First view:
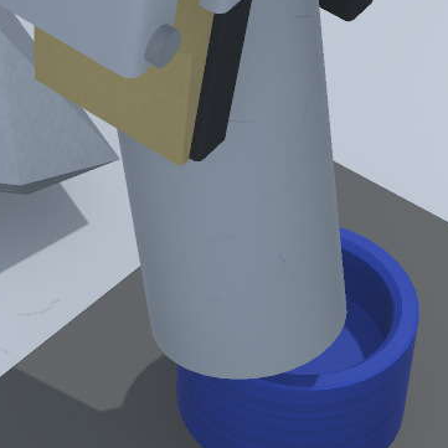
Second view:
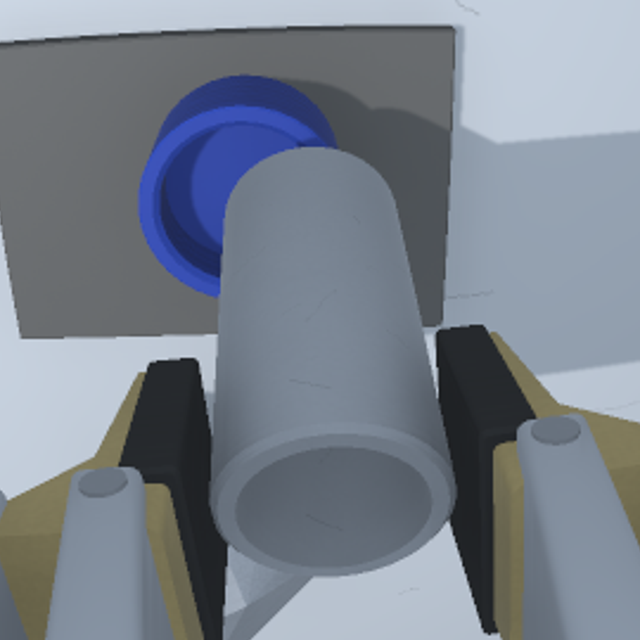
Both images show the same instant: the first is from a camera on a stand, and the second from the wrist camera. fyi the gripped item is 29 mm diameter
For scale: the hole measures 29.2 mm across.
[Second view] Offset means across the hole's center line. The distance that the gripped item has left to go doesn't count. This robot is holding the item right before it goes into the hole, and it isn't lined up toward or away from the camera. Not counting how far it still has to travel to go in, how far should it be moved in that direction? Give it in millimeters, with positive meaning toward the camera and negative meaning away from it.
+0.7 mm
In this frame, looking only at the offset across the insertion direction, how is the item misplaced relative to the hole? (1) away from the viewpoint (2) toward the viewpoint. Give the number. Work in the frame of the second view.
1
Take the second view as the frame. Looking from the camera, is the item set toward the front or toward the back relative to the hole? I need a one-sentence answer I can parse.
It is set toward the back.
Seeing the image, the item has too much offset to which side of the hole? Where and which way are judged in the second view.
The right
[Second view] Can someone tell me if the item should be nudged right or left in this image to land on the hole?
It should be nudged left.
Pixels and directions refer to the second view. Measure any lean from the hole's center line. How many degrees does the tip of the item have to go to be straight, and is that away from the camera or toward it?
11°, away from the camera
